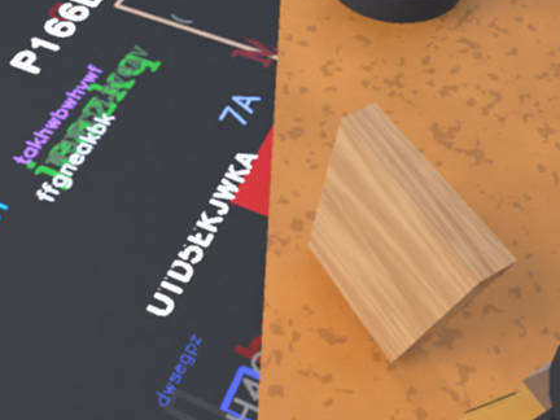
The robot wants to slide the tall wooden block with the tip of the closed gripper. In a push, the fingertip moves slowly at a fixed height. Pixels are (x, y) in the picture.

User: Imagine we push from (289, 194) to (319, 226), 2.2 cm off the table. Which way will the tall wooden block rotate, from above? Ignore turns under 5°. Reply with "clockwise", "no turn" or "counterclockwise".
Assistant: no turn
